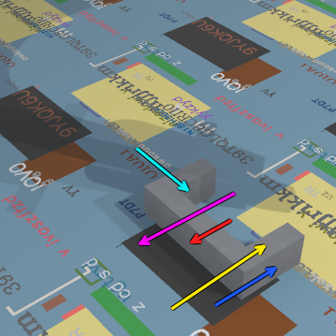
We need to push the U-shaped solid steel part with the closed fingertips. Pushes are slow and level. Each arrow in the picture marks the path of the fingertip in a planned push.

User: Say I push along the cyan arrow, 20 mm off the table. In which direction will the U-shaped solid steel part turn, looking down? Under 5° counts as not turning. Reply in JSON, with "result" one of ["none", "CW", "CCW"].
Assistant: {"result": "none"}
